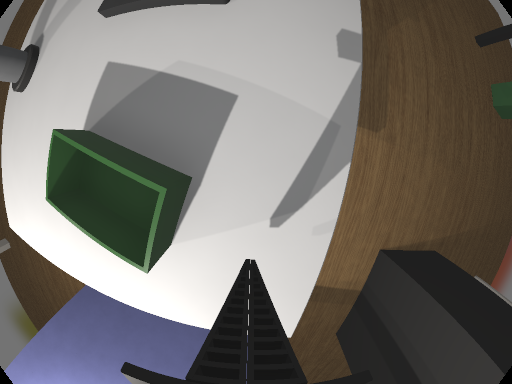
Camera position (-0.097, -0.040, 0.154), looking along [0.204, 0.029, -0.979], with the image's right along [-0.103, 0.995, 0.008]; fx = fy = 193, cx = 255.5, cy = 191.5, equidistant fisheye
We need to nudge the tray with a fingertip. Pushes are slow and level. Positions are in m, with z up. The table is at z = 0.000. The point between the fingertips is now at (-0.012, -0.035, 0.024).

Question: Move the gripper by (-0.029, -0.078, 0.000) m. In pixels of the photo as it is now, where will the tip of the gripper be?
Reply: (155, 217)

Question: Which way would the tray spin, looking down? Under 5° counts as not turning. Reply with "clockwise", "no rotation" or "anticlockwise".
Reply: no rotation

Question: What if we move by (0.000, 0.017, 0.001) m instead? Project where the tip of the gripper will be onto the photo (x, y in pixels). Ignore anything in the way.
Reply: (271, 265)
